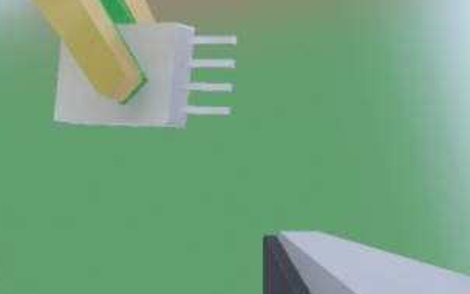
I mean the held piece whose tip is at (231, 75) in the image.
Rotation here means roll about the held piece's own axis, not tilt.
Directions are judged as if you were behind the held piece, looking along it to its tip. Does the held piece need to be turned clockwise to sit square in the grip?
no
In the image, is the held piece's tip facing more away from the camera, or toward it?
toward
